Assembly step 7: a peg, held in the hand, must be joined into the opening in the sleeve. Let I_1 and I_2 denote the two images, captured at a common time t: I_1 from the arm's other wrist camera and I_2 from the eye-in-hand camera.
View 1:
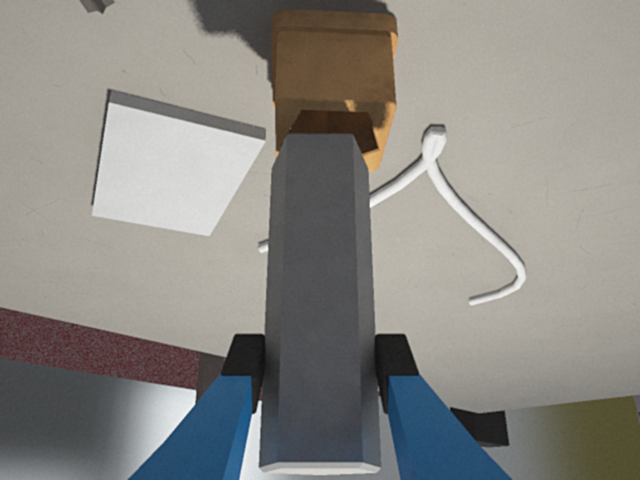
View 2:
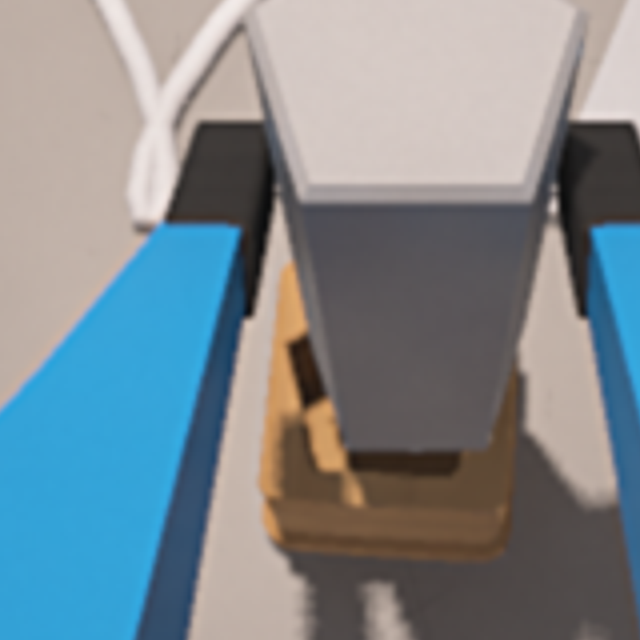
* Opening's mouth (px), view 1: (331, 138)
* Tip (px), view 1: (319, 156)
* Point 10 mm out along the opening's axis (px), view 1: (331, 164)
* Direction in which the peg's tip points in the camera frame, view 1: [0.00, -0.90, 0.43]
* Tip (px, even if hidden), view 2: (416, 363)
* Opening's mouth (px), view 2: (390, 383)
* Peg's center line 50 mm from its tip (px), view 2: (416, 239)
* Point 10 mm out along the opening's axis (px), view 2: (389, 364)
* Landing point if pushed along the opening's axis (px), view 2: (416, 374)
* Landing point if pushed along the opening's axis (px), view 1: (319, 141)

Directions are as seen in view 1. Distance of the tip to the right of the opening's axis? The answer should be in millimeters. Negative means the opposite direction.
-3.8

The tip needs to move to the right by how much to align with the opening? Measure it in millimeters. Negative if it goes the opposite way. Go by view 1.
3.8

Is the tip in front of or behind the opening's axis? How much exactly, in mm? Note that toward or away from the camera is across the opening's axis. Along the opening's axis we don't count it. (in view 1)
Behind, 1.4 mm

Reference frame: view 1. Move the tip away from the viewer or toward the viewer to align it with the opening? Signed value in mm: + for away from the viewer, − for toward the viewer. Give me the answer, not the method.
-1.4

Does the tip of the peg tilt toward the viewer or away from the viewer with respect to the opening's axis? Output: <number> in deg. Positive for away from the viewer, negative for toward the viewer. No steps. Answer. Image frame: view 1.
0

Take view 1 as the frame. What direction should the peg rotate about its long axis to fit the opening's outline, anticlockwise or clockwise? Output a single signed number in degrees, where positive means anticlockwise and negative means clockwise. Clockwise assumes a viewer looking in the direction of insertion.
-4

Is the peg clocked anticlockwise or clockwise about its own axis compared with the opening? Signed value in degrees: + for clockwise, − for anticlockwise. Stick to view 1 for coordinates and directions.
-4
